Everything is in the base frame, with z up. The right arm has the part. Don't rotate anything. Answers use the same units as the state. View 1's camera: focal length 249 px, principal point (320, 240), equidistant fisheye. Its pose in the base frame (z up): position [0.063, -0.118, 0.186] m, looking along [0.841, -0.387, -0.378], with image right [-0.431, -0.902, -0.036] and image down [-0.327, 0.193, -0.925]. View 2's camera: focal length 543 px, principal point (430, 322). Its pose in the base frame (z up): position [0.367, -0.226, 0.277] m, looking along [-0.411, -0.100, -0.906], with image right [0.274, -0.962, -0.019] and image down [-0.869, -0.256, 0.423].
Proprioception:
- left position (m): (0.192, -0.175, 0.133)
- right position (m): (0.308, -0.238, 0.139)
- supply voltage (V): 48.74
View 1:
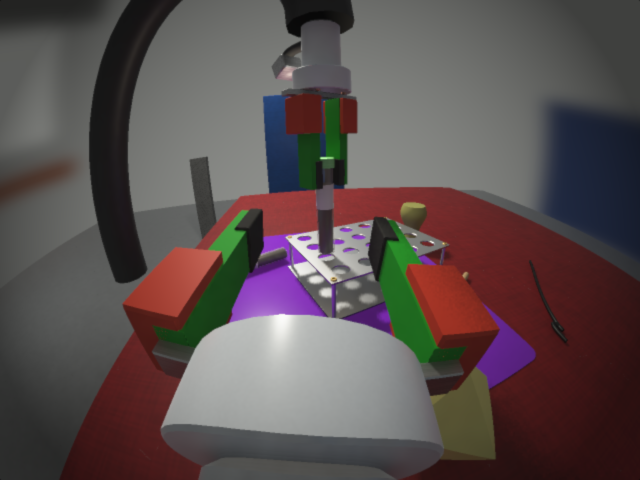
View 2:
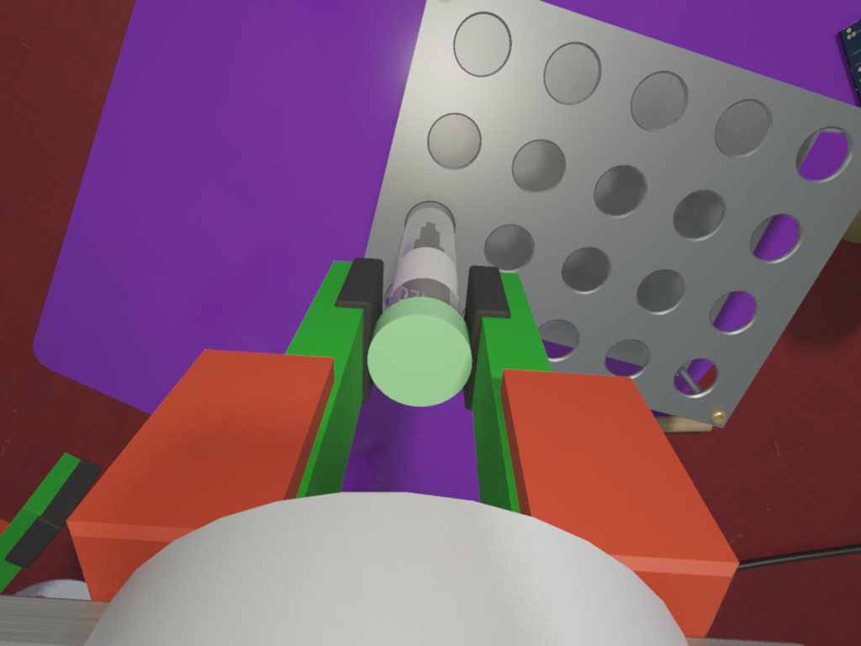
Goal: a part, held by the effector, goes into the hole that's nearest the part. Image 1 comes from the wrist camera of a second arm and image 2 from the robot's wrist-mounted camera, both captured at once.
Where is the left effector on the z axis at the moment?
0.133
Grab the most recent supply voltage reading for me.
48.74 V
